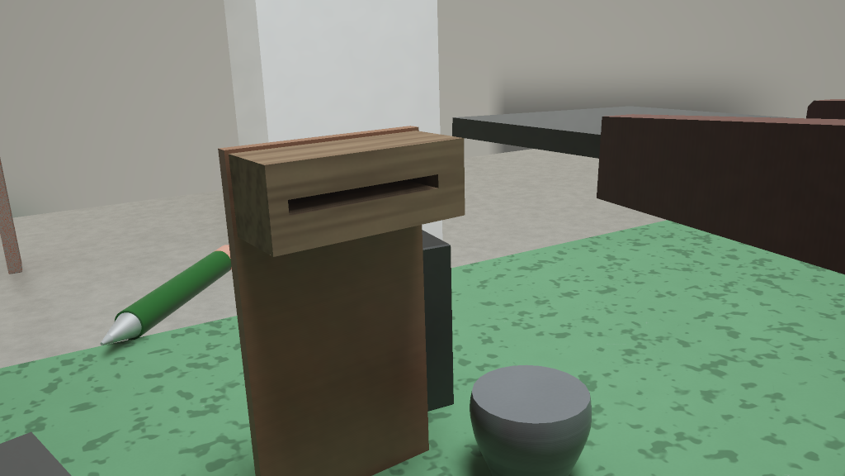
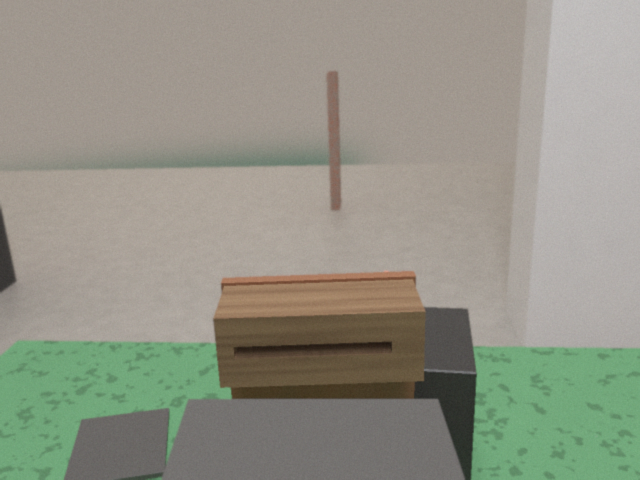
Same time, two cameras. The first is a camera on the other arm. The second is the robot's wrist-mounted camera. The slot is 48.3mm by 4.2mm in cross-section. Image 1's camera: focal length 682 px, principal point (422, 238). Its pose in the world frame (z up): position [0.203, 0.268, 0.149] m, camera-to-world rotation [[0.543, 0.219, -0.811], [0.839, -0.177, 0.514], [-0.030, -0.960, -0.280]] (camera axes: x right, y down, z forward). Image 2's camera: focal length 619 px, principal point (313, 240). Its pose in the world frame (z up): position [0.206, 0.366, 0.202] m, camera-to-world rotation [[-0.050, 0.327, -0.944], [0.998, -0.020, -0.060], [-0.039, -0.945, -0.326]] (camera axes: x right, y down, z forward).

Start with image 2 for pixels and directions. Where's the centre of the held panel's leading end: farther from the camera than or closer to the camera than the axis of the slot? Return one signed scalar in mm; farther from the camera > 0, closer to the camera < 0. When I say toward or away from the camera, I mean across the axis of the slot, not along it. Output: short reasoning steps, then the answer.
Image 2: leading end at (313, 405), slot at (312, 350)
Image 1: leading end at (549, 119), slot at (368, 193)
Let g be the gap along the axis, d the offset away from image 2's camera, and s the offset to the right in image 2
s ≈ 0.1 mm
In image 2 it looks 10.4 mm out along the axis: 0.49 g + 0.87 d = 10.4
In image 1 it looks -23.5 mm across the axis (down is positive): 0.93 d - 0.36 s = -23.5
Solving: g = 66.0 mm, d = -25.2 mm
=> -25.2
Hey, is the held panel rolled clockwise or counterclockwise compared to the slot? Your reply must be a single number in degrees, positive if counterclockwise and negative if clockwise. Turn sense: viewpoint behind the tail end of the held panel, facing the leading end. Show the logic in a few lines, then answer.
Across its leading end, its midline runs from (188, 405) to (437, 405)
Matched to the slot, that would run from (189, 409) to (437, 401)
So it's rolled about 2° clockwise
=> -2
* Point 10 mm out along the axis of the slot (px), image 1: (388, 199)
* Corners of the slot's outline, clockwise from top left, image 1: (287, 199), (438, 174), (438, 188), (289, 215)
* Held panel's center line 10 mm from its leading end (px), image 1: (589, 123)
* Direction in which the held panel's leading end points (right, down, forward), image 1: [-0.58, -0.21, 0.78]
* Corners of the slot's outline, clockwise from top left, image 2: (233, 346), (391, 341), (391, 353), (234, 359)
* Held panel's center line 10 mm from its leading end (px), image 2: (313, 438)
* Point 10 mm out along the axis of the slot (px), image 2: (312, 367)
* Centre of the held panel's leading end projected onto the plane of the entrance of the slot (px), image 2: (313, 273)
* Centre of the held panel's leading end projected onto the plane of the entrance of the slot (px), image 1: (367, 101)
